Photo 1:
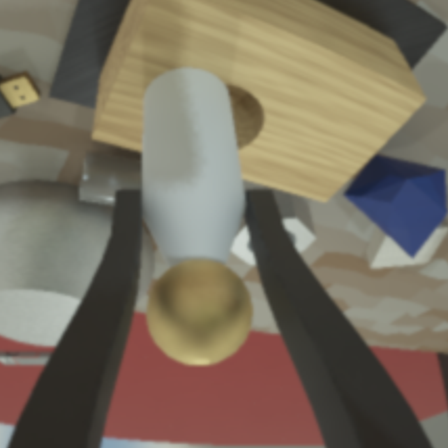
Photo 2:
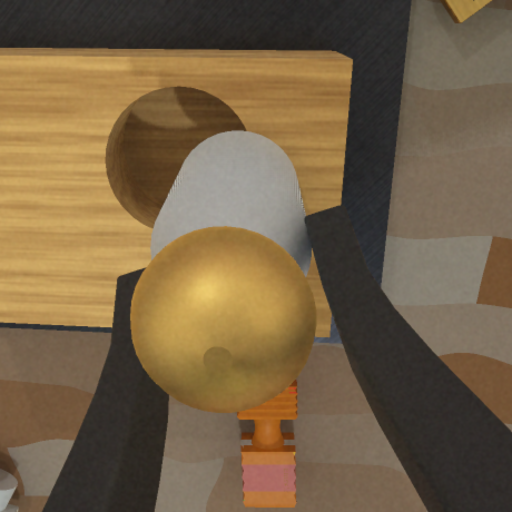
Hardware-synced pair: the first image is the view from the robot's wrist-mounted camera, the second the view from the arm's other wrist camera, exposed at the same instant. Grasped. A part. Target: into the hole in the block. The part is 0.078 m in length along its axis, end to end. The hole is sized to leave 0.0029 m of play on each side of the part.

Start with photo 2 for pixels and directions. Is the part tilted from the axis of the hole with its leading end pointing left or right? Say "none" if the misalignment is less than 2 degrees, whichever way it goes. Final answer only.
none
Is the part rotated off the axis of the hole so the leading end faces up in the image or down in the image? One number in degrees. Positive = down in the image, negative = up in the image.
0
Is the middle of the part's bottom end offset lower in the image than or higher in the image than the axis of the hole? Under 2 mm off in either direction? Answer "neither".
lower
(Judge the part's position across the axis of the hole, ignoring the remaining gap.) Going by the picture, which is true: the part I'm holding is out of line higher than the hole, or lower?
lower
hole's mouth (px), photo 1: [215, 122]
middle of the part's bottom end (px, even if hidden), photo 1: [186, 100]
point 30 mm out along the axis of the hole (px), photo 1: [223, 197]
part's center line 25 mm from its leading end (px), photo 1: [190, 163]
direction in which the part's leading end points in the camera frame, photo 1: [0.00, -0.80, 0.60]
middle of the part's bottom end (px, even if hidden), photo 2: [237, 191]
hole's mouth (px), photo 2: [178, 162]
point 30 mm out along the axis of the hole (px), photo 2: [162, 196]
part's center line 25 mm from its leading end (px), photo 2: [233, 224]
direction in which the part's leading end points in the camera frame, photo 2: [0.11, -0.34, 0.94]
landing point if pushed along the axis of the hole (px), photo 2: [237, 190]
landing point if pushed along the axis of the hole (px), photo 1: [186, 98]
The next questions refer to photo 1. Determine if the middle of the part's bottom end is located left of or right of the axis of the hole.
left
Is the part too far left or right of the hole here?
left
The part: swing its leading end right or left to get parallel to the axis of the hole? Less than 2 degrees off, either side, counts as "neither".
neither
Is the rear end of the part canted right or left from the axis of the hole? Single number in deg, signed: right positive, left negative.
0
